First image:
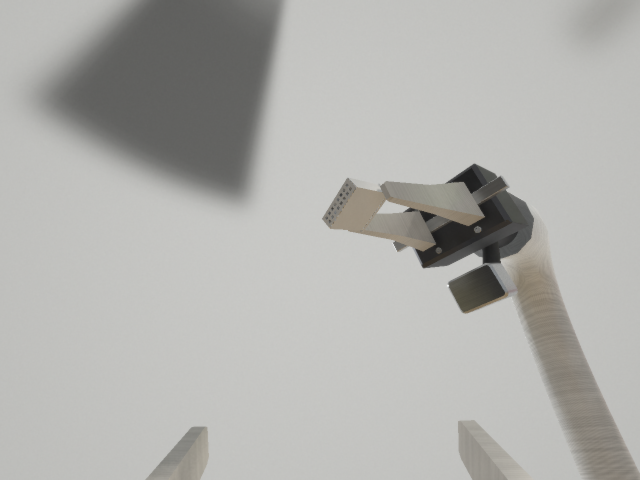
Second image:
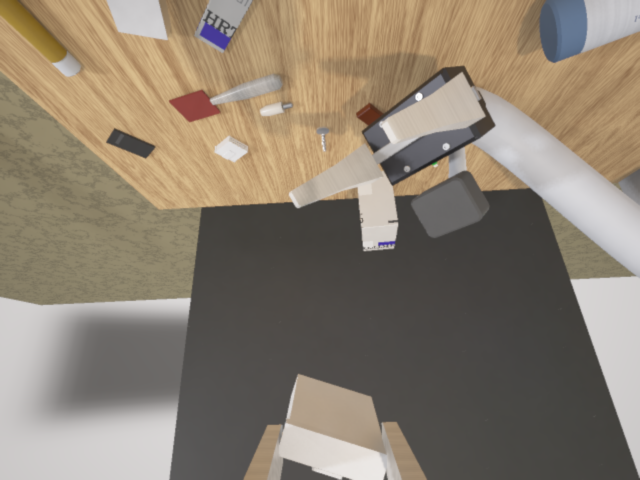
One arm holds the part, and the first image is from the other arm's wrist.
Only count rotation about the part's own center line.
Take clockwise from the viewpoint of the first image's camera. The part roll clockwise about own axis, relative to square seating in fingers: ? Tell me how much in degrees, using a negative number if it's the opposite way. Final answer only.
-19

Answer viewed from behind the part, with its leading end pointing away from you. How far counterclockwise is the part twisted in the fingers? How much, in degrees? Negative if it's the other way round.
-19

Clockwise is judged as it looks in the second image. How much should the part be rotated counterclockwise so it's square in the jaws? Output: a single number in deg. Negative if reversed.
+19

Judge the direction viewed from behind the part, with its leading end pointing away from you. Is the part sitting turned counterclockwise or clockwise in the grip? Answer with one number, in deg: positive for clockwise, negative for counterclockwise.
+19
